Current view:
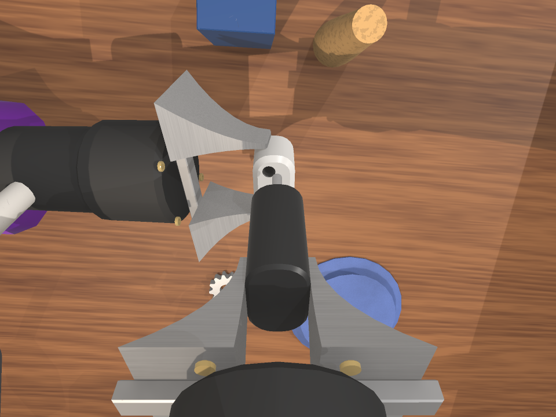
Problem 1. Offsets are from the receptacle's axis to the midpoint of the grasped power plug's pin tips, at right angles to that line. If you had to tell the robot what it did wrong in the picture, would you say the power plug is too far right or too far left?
I'd say it's too far right.

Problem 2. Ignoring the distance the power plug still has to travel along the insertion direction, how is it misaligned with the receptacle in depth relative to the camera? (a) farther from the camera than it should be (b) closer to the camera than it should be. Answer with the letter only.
b

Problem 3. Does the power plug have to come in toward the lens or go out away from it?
out

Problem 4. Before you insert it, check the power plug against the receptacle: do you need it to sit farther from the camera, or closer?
Farther
